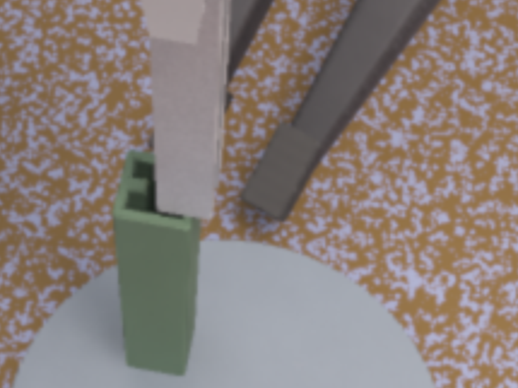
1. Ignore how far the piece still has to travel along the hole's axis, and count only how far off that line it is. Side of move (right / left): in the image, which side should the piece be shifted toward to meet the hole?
Left
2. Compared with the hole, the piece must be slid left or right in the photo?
Left
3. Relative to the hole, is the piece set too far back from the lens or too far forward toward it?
Too far forward toward the lens, 1.5 mm.
